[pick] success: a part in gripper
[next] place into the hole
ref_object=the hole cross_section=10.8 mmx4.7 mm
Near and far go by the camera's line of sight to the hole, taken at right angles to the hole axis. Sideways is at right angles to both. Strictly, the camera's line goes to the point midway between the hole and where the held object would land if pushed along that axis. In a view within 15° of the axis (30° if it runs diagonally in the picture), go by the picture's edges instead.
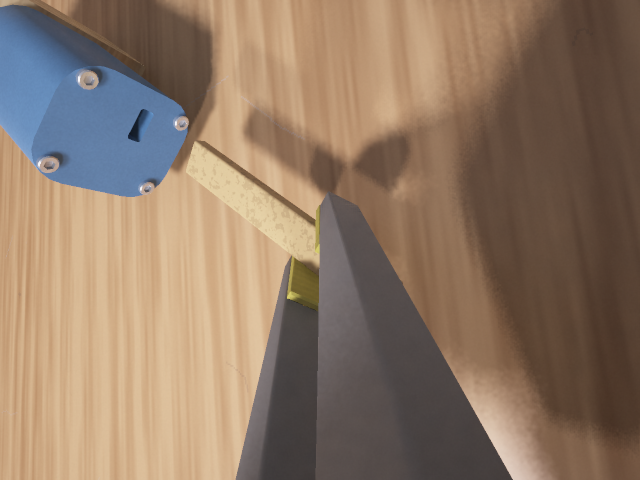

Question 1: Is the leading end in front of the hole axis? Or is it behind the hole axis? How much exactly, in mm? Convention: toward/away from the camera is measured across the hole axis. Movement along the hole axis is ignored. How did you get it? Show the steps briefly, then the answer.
Leading end at (195, 156), hole at (140, 125)
Gap along the axis ≈ 25.0 mm
Pushed straight in, it lands at (150, 119)
Its miss has a component of 3.1 px away from the viewer
Scale that way ≈ 2.84 px/mm
Offset = 3.1 / 2.84 = 1.1 mm
So: behind, 1.1 mm
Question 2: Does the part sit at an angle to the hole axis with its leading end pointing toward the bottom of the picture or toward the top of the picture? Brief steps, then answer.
Leading end at (195, 156)
30 mm back along its center line: (264, 208)
If it were straight, that would be at (261, 210)
The difference has a component of 3.8 px toward the top of the picture
At about 3.79 px/mm, that's 3.8 / 3.79 = 1.0 mm
Its rear end leans asin(1.0 / 30) = 2° that way, so its leading end points toward the bottom of the picture
So: down
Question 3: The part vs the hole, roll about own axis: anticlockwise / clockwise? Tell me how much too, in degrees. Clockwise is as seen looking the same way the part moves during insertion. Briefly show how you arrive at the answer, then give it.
Across its leading end, its midline runs from (190, 171) to (199, 141)
Matched to the hole, that would run from (187, 170) to (202, 142)
So it's rolled about 14° anticlockwise
So: anticlockwise, 14 degrees
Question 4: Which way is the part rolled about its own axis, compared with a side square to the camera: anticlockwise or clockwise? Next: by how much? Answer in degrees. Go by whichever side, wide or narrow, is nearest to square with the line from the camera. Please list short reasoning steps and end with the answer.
Across its leading end, its midline runs from (190, 171) to (199, 141)
Square to the camera, that would run from (185, 169) to (204, 143)
So it's rolled about 27° anticlockwise
So: anticlockwise, 27 degrees
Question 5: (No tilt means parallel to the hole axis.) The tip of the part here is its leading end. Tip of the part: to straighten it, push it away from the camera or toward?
Away
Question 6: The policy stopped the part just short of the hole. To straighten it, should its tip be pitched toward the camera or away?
Its tip should be pitched away from the camera.
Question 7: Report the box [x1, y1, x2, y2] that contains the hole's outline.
[126, 108, 154, 142]
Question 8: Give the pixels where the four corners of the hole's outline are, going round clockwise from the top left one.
(141, 108), (154, 113), (139, 142), (126, 138)
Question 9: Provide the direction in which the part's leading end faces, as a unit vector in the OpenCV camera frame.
[-0.74, -0.55, 0.39]
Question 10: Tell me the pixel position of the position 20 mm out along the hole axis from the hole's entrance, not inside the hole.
(175, 155)
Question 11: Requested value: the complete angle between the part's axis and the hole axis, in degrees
3 degrees
